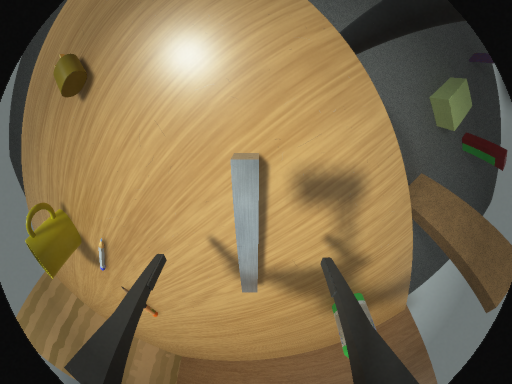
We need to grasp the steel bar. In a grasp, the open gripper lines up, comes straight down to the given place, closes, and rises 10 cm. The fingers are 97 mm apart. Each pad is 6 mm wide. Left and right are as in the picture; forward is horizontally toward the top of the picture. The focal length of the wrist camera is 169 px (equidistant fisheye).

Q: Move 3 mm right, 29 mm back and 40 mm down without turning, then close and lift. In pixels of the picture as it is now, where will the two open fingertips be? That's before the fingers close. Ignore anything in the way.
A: (195, 247) and (303, 248)

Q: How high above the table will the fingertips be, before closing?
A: 7 mm

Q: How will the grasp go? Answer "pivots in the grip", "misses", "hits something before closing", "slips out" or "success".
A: success
